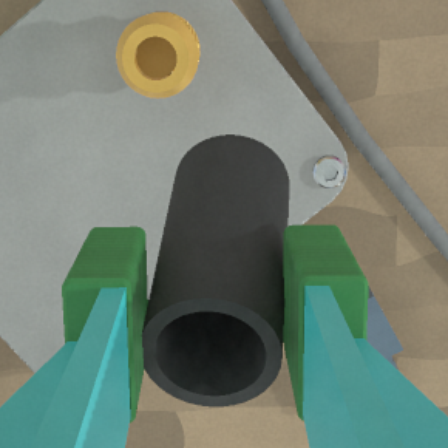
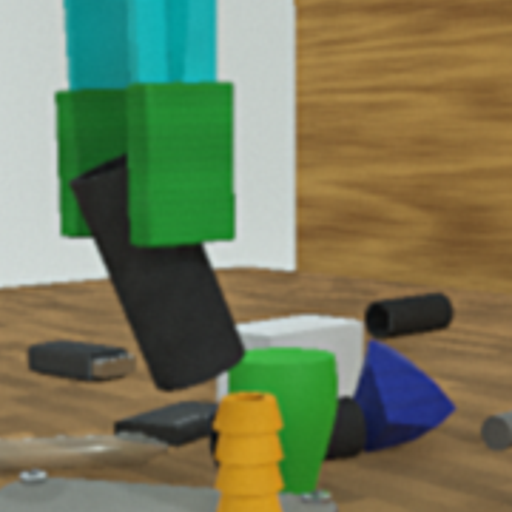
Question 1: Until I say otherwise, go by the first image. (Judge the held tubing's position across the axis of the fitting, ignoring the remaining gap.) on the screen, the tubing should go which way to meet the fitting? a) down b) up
b
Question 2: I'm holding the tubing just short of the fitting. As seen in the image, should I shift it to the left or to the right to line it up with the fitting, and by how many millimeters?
To the left, 13.0 mm
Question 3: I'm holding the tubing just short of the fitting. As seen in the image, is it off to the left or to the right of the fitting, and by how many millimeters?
To the right, 13.0 mm
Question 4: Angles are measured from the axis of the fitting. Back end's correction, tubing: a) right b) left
a
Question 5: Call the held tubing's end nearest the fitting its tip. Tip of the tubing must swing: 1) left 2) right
1
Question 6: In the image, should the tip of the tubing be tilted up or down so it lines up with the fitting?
down
